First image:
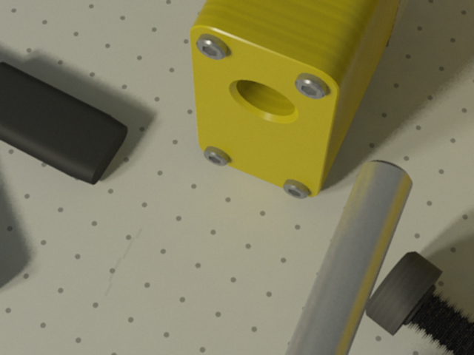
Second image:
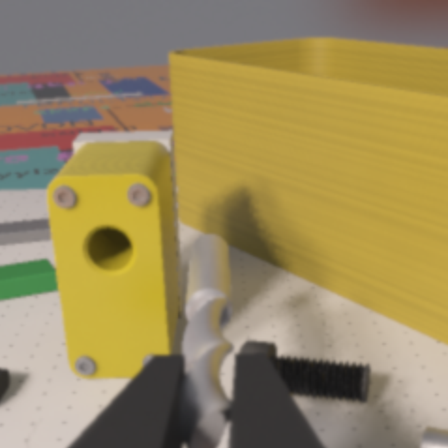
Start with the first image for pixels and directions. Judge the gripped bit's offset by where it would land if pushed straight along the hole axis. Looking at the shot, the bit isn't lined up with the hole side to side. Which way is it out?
Right
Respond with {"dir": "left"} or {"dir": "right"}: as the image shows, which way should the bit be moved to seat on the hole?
{"dir": "left"}
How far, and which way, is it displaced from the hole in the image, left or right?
29.5 mm right
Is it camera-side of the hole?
Yes.
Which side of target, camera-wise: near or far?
Near.
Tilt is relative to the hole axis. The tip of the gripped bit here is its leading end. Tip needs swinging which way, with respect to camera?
Toward the camera.
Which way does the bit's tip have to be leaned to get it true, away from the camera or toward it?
Toward
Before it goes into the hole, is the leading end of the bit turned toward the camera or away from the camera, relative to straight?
away
